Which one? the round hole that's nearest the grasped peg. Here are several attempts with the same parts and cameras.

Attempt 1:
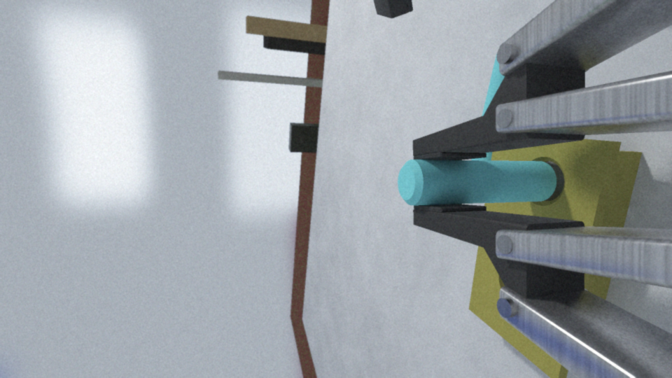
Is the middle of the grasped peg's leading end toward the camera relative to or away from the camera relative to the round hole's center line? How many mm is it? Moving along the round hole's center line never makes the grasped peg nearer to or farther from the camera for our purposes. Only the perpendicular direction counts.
0.0 mm
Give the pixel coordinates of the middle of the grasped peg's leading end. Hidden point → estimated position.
[541, 181]

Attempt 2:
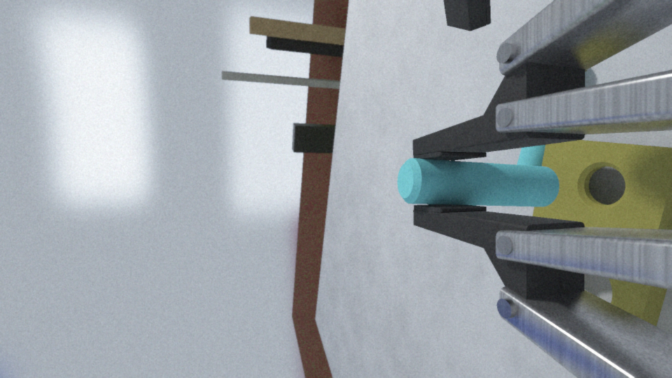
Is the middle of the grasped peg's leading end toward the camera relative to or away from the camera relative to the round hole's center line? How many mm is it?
1.9 mm away
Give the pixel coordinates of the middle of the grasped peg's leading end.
[544, 186]

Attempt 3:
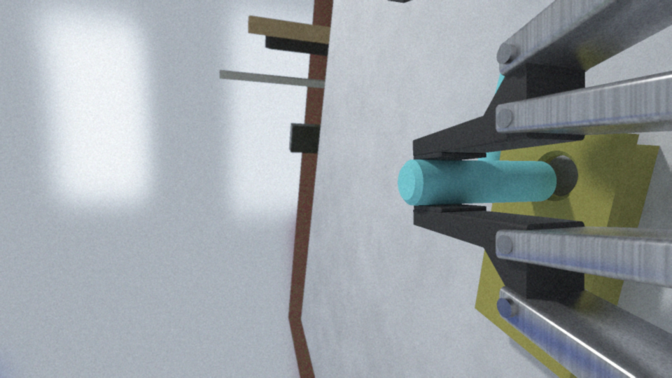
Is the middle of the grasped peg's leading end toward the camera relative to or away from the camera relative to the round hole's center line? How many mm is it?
4.4 mm away
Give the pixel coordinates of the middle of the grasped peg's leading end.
[541, 181]

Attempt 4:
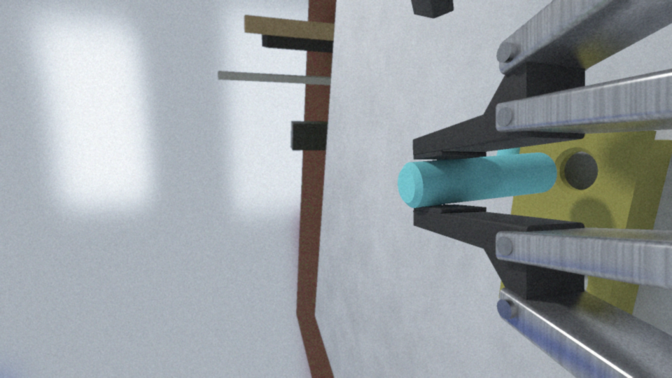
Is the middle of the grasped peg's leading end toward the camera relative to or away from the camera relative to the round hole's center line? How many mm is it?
0.0 mm
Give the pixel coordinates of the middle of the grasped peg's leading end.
[542, 172]

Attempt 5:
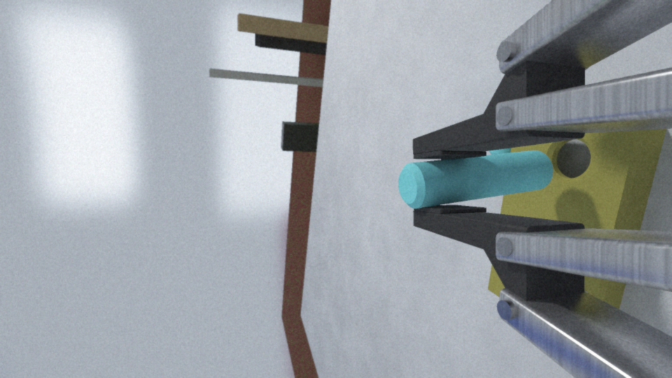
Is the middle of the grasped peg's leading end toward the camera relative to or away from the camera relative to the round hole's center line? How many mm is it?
1.6 mm away
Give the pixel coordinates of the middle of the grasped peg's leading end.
[538, 169]

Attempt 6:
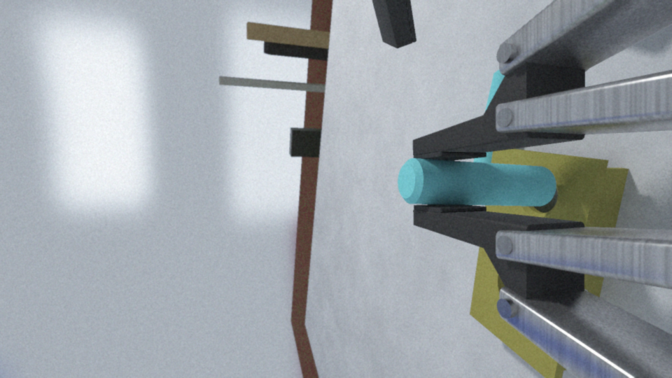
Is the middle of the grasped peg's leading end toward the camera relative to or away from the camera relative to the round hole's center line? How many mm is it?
8.2 mm toward
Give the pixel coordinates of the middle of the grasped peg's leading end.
[541, 186]

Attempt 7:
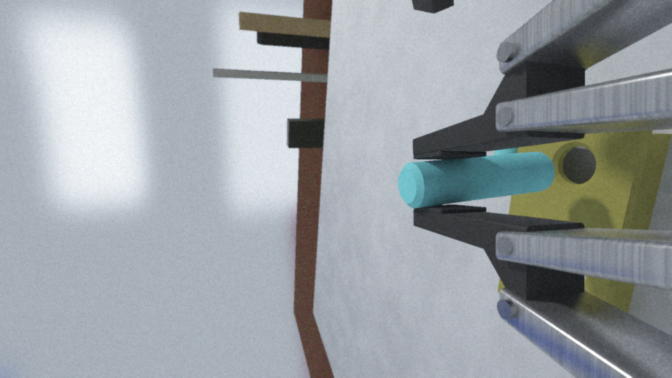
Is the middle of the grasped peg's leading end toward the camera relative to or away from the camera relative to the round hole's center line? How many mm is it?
0.1 mm away
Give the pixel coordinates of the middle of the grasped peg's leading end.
[539, 171]

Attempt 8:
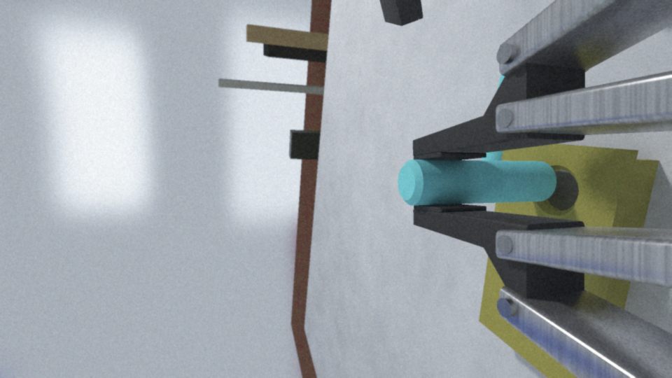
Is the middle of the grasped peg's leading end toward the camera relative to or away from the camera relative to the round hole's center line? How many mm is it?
4.1 mm away
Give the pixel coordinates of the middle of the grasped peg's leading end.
[541, 181]
